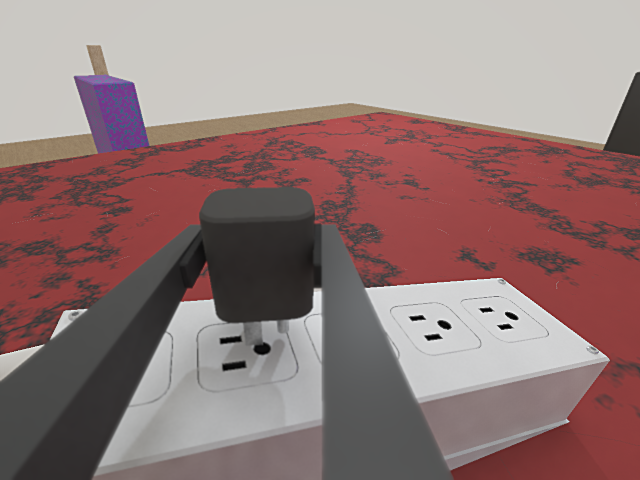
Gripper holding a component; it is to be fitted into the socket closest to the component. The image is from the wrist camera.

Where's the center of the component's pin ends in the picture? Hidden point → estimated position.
[268, 331]

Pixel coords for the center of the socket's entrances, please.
[246, 350]

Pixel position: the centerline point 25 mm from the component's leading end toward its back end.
[264, 280]

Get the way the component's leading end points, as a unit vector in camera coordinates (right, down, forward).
[-0.02, 0.87, 0.49]

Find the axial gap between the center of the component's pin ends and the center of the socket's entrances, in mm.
1.7

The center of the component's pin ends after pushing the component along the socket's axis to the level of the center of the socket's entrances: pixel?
[268, 334]

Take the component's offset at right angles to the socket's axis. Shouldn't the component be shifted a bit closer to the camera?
Yes

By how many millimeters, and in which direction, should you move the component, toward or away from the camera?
8.9 mm toward the camera

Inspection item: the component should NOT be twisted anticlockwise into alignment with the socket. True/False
False

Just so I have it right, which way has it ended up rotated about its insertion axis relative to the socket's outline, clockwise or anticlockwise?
Clockwise

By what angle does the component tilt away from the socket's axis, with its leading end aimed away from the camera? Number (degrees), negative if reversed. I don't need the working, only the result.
2

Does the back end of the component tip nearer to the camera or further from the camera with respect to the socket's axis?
Nearer

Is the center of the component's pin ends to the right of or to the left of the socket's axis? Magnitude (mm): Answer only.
7.6 mm right

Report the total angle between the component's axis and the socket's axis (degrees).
8
